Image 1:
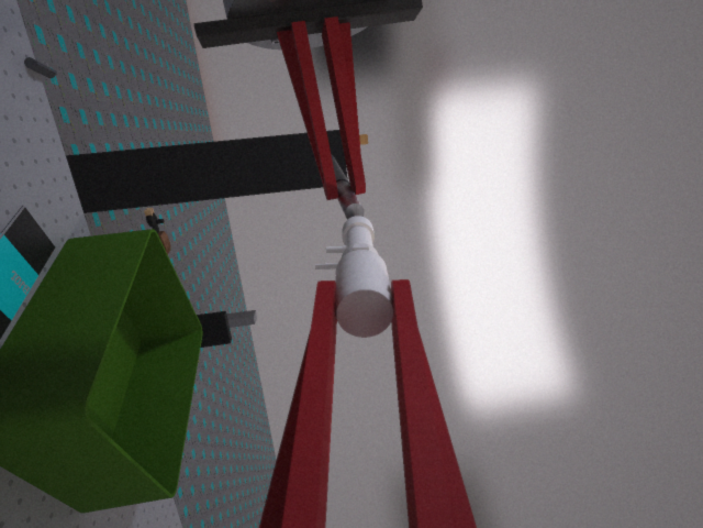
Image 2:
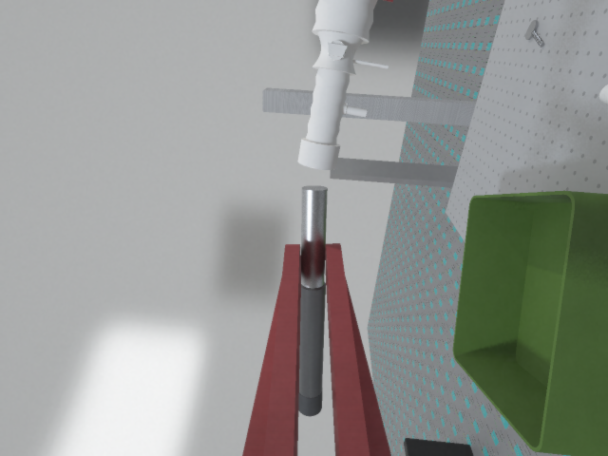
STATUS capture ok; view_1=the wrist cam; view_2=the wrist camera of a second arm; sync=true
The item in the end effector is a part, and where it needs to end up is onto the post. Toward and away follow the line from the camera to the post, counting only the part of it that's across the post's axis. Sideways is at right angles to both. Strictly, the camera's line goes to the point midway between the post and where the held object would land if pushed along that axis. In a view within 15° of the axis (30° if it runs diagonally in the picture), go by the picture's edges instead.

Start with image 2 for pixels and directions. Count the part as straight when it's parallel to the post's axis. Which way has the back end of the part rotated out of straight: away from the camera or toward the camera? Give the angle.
Toward the camera, 3°
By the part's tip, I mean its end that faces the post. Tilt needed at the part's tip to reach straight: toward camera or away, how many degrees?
Toward, 3°
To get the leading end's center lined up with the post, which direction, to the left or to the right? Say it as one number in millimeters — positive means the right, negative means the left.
-1
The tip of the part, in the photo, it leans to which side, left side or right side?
left
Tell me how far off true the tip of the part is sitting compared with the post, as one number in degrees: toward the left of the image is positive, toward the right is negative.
9°
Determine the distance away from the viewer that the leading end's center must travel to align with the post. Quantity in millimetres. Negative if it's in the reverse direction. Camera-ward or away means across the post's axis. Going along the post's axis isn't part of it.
-5
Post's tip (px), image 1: (354, 212)
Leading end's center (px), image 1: (357, 230)
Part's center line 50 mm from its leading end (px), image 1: (362, 287)
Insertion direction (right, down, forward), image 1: [-0.19, -0.47, 0.86]
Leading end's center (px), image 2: (316, 165)
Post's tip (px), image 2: (314, 188)
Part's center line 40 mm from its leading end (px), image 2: (340, 36)
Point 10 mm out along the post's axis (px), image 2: (315, 158)
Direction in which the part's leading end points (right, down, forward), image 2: [-0.17, 0.92, 0.36]
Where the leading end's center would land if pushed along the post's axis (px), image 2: (316, 184)
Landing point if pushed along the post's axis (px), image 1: (354, 224)
